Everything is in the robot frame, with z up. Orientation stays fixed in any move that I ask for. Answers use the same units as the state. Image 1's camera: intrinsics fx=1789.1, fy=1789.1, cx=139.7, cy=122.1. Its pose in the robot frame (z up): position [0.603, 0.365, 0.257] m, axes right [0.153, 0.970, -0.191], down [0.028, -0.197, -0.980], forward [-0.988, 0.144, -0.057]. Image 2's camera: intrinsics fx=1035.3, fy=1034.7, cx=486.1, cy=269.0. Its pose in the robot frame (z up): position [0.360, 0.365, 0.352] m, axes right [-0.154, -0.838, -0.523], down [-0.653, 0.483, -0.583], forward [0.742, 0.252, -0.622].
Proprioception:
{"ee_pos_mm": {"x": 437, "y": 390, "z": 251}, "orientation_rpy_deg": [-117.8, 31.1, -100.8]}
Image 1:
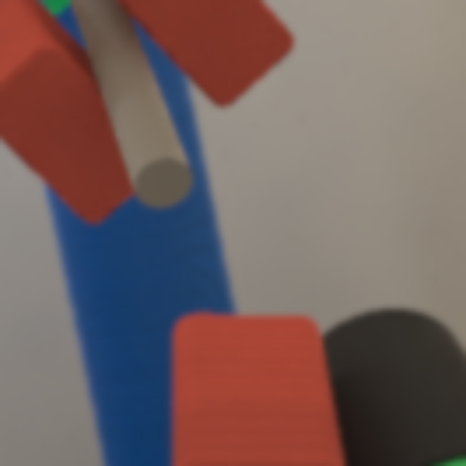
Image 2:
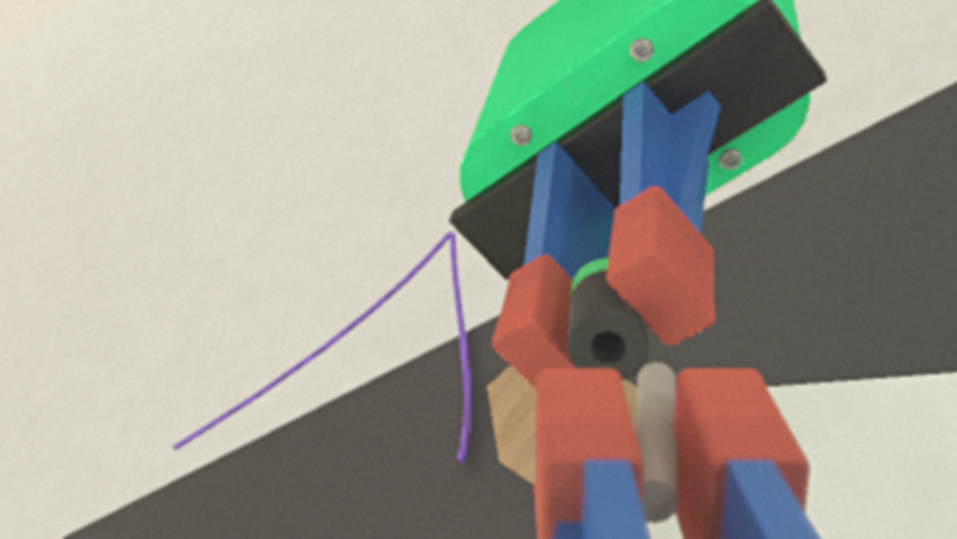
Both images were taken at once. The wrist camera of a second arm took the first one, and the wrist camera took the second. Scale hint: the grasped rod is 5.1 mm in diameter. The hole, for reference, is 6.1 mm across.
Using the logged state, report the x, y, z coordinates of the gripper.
{"x": 437, "y": 390, "z": 251}
